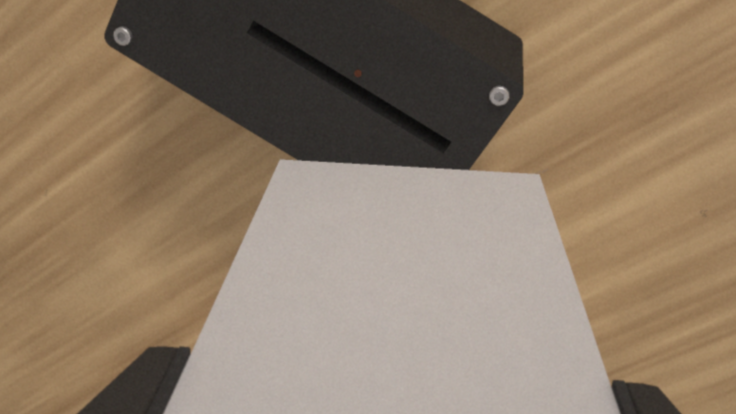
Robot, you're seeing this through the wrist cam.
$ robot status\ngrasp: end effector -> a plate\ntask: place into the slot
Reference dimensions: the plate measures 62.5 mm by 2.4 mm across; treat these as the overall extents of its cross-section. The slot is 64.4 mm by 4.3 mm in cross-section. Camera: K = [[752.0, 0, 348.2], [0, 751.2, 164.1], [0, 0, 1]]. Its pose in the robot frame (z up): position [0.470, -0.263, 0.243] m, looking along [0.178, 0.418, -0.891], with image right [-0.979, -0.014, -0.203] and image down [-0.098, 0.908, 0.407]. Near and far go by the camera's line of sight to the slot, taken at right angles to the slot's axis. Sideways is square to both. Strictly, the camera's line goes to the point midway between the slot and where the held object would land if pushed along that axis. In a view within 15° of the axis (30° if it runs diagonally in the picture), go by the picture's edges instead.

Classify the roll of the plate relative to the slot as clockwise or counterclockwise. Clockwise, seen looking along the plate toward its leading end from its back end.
Counterclockwise
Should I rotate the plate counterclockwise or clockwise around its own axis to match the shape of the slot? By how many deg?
Clockwise, 28°
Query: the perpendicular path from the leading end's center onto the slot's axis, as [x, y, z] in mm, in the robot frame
[20.8, -9.4, 0.0]
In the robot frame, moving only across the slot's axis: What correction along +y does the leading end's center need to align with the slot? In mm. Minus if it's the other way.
-9.4
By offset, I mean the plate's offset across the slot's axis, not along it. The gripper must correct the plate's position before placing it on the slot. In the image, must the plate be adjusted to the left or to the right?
To the left
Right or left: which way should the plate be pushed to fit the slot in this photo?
It should be pushed to the left.
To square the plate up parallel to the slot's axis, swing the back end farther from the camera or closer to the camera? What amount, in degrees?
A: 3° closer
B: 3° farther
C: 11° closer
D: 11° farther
B
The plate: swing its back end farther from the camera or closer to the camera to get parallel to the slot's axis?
Farther
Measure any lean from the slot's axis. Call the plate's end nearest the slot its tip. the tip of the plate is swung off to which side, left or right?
left
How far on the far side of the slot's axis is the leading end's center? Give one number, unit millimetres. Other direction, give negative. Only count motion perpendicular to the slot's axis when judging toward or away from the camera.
1.1
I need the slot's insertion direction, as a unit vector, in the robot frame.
[0.00, 0.00, -1.00]
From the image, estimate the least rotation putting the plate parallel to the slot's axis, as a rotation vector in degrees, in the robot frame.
[-1, 6, 0]
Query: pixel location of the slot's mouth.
[349, 87]
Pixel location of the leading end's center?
[407, 171]
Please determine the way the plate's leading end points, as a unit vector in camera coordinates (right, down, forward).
[0.09, -0.40, 0.91]
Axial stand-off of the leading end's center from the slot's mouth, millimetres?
30.4 mm
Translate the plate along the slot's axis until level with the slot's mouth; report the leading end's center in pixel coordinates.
[422, 125]
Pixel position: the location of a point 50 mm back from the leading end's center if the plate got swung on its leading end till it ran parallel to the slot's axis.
[371, 284]
